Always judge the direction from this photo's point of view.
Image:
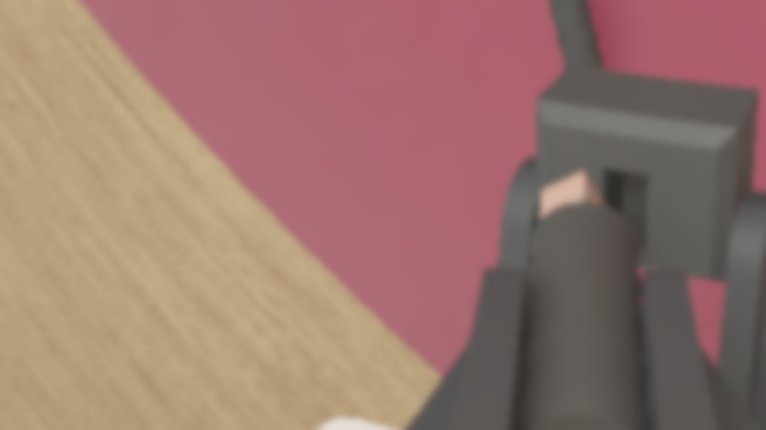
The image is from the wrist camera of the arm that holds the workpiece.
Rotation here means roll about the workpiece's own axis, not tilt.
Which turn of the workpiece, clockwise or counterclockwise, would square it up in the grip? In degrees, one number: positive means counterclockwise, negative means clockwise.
-30
